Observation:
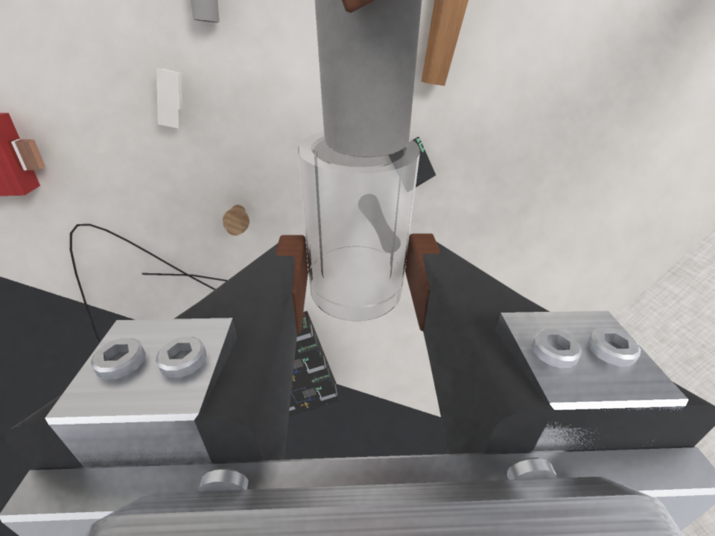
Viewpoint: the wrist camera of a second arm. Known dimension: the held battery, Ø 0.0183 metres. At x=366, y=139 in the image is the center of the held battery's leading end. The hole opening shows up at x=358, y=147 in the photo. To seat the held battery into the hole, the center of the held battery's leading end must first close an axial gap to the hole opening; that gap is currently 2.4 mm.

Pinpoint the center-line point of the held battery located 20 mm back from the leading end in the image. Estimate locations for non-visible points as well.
x=367, y=31
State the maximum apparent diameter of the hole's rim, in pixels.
90 px
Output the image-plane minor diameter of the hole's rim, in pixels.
34 px
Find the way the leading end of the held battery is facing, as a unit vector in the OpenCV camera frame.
[0.01, 0.74, 0.68]
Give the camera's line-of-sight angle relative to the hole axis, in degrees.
69°
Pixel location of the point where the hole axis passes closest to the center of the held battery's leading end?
x=359, y=136
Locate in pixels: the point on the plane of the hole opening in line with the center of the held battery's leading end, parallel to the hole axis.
x=366, y=150
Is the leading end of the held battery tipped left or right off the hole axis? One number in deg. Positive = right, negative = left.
1
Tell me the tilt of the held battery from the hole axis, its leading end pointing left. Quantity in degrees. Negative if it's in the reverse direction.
-1
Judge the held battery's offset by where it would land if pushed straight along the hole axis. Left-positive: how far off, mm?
-2 mm
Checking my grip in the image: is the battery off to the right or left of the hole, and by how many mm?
Right, 2 mm
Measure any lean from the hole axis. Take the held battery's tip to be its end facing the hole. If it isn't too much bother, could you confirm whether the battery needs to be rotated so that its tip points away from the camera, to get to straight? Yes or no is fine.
No
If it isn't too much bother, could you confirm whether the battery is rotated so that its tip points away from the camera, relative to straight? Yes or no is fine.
Yes
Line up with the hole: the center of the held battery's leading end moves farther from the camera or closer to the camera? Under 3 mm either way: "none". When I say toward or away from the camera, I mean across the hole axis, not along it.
none
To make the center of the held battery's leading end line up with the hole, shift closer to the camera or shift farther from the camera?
Farther
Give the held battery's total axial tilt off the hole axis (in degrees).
4°
